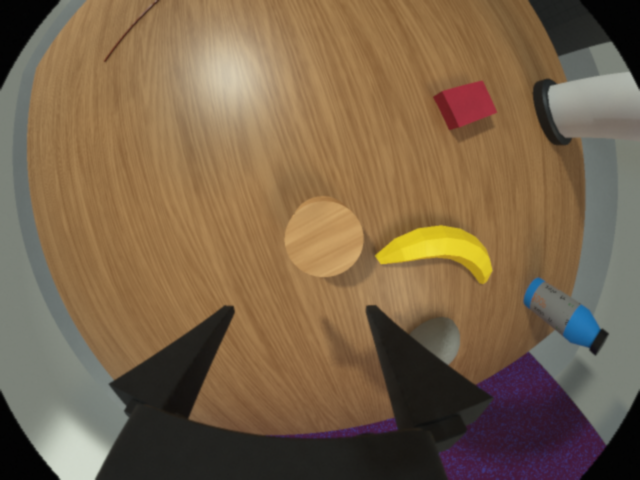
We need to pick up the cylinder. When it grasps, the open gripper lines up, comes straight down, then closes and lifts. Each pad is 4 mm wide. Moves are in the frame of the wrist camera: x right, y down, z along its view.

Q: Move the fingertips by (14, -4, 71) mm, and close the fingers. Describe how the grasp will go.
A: The fingers miss it, and close on air.

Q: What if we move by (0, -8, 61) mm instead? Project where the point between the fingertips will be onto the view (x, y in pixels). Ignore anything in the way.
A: (305, 273)

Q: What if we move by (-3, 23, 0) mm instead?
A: (292, 353)

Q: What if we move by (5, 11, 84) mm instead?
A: (313, 291)

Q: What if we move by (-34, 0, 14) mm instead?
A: (238, 299)

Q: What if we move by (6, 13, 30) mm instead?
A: (313, 315)

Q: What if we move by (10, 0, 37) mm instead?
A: (320, 291)

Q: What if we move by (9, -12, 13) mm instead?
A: (318, 279)

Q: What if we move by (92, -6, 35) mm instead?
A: (443, 278)
